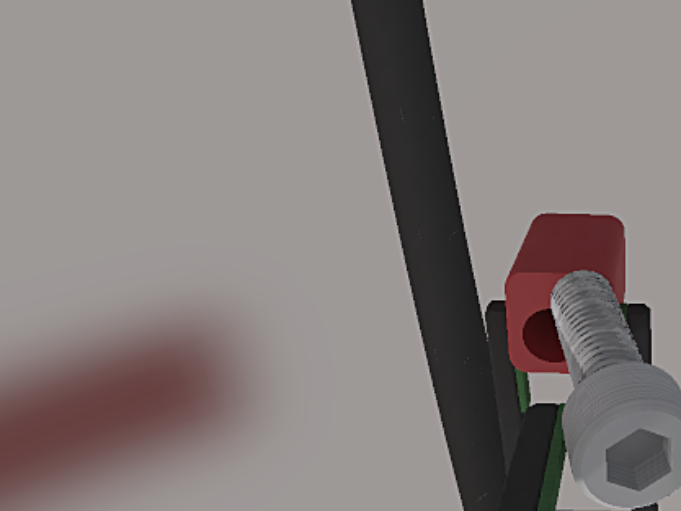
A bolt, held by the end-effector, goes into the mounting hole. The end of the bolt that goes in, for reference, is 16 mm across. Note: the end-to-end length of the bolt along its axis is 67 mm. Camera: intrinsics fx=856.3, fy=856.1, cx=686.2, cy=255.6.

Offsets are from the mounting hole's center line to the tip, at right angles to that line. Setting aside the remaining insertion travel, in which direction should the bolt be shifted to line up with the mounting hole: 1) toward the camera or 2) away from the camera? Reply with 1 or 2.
2
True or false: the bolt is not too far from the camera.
True
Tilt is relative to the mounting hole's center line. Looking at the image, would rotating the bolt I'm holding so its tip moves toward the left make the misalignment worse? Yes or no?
Yes
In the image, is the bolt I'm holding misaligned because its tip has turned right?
No
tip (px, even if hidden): (581, 297)
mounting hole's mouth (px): (553, 336)
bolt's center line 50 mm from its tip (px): (621, 409)
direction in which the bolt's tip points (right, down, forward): [-0.27, -0.41, 0.87]
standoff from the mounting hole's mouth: 3.7 mm
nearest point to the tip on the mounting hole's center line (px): (551, 343)
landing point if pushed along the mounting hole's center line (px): (582, 290)
